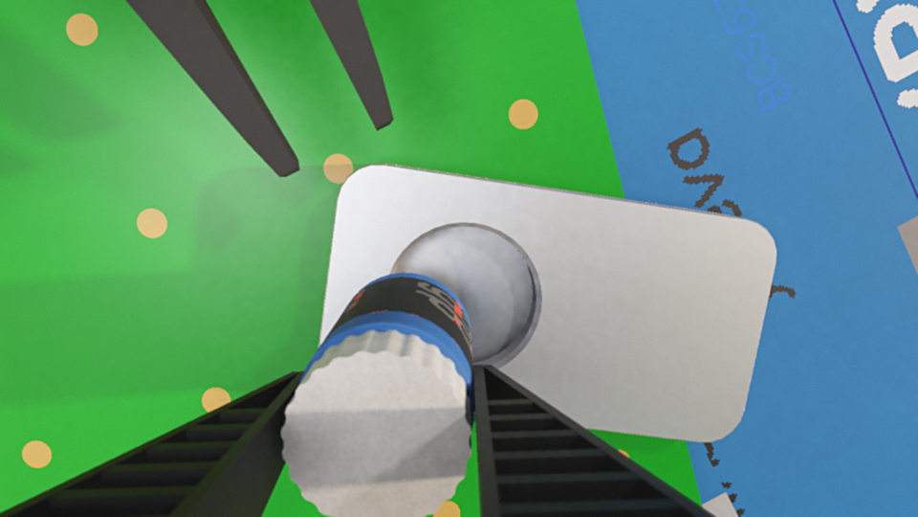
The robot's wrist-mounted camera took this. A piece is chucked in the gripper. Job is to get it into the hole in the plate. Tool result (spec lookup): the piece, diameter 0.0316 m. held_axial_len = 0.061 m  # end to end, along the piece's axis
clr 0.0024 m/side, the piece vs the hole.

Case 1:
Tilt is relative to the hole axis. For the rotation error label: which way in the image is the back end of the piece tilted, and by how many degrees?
Left, 3°

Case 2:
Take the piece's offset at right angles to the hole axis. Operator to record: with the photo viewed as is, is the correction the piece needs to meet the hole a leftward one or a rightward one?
Rightward

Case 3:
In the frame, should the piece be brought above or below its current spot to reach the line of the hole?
Above

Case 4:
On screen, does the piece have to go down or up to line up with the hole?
Up

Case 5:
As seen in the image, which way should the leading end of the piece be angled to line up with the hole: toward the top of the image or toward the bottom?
bottom
